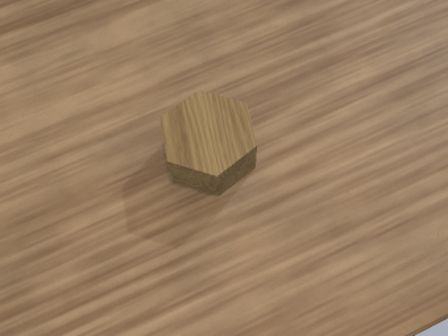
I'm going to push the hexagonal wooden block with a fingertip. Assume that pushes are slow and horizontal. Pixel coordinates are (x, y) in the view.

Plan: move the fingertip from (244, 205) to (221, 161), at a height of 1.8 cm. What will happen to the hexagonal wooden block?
It slides along with almost no turn.
